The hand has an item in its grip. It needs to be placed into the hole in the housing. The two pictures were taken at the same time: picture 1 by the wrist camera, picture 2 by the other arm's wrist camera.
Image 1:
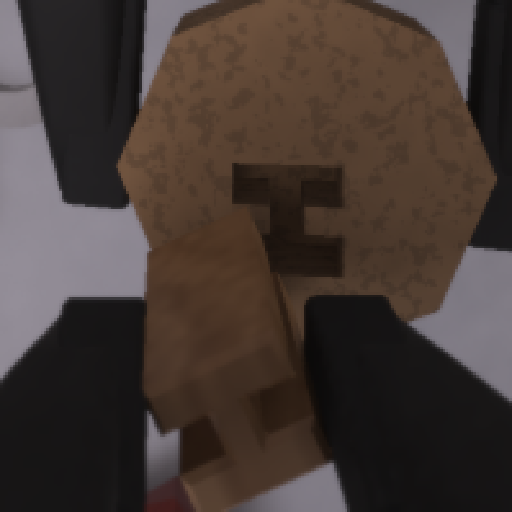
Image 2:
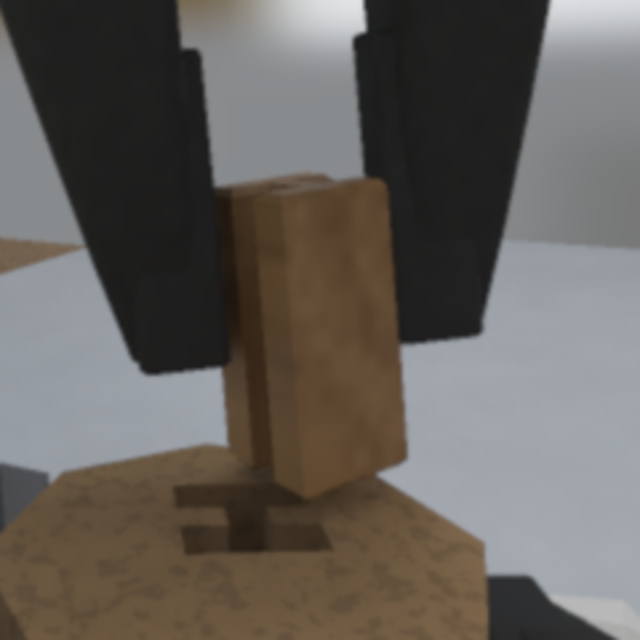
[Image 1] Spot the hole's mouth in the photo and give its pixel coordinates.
(287, 220)

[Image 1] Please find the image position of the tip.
(219, 275)

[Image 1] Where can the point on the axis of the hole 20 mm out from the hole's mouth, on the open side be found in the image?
(294, 306)

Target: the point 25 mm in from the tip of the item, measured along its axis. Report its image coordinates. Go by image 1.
(236, 416)

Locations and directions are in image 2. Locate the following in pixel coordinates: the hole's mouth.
(247, 515)

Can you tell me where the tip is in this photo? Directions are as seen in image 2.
(316, 462)

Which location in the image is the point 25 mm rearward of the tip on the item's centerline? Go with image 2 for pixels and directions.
(296, 203)

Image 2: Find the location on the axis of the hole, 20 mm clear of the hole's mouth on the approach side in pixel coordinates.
(252, 293)

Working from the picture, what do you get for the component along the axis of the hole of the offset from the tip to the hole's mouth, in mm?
2.2 mm

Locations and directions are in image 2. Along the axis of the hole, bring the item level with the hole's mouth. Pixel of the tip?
(315, 485)

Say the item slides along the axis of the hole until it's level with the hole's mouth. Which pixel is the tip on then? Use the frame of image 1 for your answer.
(220, 267)

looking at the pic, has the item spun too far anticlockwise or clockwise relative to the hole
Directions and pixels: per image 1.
anticlockwise

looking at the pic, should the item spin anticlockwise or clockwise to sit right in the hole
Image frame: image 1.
clockwise

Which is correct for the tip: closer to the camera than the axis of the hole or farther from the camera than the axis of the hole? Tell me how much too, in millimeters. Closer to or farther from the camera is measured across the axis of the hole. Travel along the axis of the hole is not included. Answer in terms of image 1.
Farther, 5.7 mm

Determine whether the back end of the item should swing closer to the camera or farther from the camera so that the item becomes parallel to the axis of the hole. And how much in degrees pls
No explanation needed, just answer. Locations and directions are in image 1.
Closer, 1°

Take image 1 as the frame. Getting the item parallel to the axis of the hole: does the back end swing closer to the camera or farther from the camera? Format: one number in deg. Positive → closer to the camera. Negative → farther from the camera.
1

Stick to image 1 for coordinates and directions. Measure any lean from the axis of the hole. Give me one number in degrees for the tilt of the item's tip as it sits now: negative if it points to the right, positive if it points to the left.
+6°

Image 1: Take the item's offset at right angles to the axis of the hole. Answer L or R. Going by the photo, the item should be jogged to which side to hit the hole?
R

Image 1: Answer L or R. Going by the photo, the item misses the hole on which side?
L

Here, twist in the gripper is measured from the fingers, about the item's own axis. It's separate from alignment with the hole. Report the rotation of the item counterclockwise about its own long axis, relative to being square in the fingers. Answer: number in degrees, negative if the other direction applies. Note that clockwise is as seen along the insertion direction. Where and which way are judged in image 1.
25

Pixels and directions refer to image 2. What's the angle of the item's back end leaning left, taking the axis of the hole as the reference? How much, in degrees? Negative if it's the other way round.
6

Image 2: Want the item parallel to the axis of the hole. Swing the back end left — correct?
No
